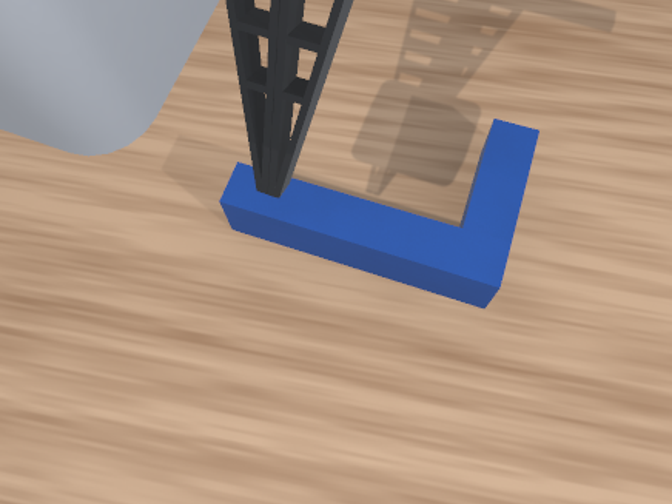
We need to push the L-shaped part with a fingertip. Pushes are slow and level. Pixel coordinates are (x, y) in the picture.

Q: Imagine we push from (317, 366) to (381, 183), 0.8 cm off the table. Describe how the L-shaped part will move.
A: It slides, and turns clockwise by about 35° (seen from above).
